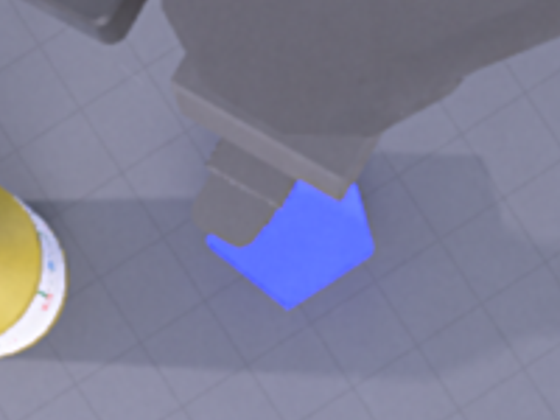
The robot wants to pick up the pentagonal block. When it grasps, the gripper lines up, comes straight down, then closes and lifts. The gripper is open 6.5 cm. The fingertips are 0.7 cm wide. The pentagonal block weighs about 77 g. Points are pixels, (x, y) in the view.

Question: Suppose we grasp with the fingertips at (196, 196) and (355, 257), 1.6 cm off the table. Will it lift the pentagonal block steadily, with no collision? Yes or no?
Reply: No
